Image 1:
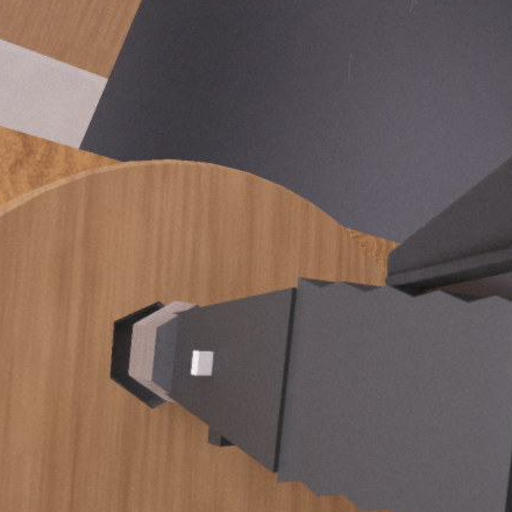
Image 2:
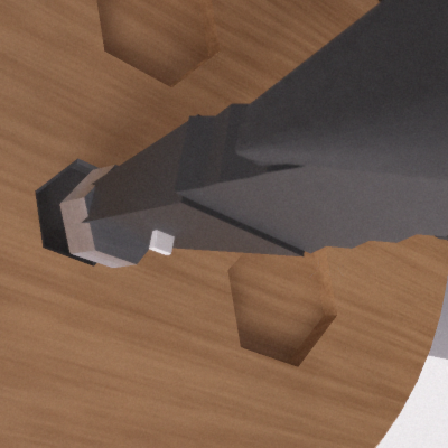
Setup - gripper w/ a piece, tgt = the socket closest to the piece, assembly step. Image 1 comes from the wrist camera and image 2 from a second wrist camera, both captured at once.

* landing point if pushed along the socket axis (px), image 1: x=144, y=353
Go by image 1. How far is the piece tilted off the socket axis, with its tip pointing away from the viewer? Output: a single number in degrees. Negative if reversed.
-3
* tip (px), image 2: x=99, y=219
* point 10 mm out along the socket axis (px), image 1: x=179, y=351
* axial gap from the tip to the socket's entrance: 9.5 mm
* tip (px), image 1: x=166, y=350
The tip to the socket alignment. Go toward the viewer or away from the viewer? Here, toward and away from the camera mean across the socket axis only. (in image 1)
away
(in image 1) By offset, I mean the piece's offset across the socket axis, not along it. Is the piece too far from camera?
No
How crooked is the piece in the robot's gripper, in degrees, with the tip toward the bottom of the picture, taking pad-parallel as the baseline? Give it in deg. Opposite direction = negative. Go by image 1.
-12
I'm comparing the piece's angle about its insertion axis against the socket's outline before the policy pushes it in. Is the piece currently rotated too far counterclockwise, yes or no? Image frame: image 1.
Yes.
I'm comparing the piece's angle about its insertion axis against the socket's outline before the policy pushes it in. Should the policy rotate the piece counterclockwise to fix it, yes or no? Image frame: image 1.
No.
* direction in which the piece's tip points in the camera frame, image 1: [-0.77, -0.11, 0.62]
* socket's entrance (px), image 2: x=85, y=211
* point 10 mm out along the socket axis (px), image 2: x=105, y=206
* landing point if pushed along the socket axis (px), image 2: x=81, y=223
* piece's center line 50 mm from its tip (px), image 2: x=270, y=186
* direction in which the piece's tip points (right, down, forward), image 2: [-0.81, 0.20, 0.56]
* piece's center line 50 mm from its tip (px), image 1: x=332, y=383
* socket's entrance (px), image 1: x=156, y=354
